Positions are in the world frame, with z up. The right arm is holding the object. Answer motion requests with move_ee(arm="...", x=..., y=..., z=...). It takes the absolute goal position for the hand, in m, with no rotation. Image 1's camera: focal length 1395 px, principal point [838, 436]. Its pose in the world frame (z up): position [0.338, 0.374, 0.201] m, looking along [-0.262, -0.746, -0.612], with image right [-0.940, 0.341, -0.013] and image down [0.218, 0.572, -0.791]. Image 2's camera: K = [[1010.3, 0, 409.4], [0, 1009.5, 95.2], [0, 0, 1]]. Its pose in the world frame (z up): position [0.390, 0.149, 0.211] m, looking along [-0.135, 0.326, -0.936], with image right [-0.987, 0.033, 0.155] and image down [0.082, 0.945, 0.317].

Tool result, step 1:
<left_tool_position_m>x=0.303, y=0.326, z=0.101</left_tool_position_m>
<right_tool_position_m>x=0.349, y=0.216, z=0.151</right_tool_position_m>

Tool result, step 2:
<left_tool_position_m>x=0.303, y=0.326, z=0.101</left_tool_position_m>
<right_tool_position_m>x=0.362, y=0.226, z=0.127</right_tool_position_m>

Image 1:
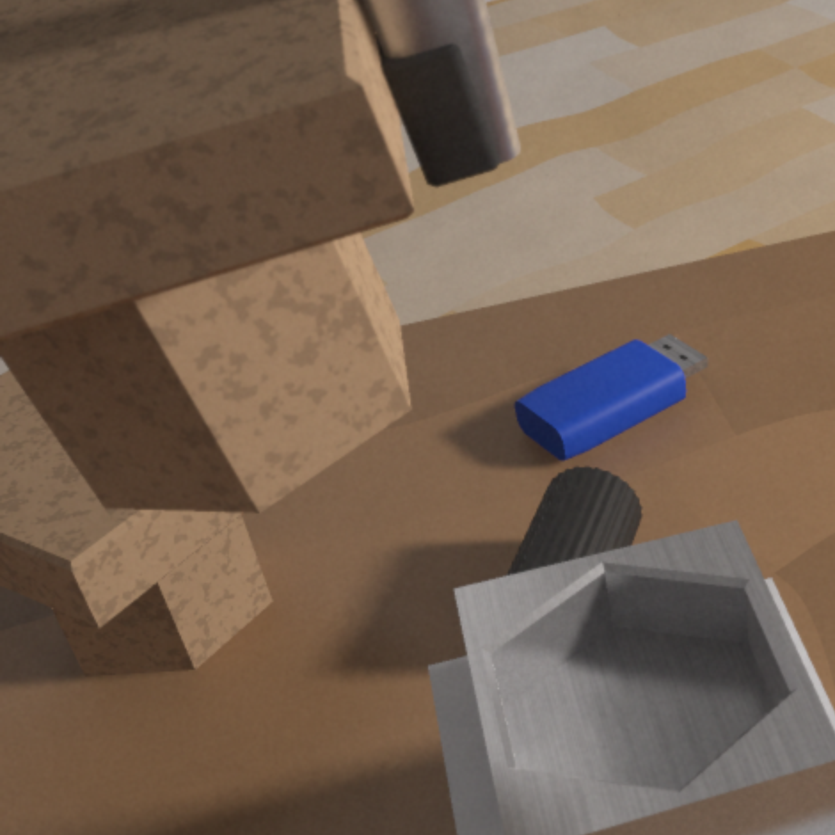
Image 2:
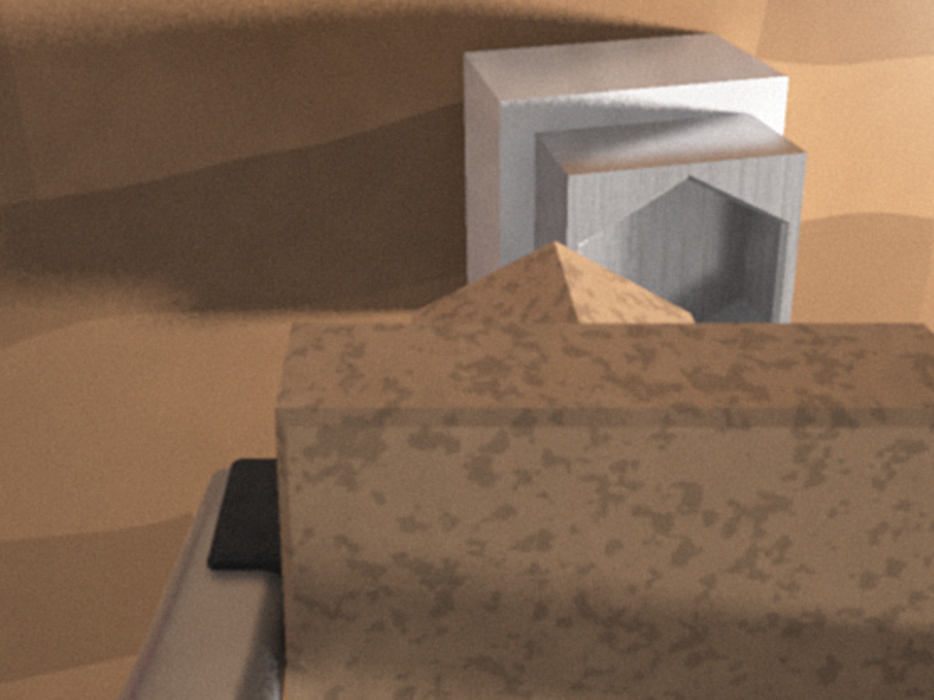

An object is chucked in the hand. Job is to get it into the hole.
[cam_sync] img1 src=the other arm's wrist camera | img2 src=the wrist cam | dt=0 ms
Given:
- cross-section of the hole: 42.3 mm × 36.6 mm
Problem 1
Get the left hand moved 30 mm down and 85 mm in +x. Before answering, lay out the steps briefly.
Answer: Now at x=0.303, y=0.326, z=0.101
Move by x=0.085, y=0.000, z=-0.030
x: 0.303 + 0.085 = 0.388
y: 0.326 + 0.000 = 0.326
z: 0.101 - 0.030 = 0.071
Answer: move_ee(arm="left", x=0.388, y=0.326, z=0.071)

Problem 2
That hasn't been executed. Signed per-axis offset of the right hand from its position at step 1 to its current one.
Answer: x=0.013, y=0.010, z=-0.024
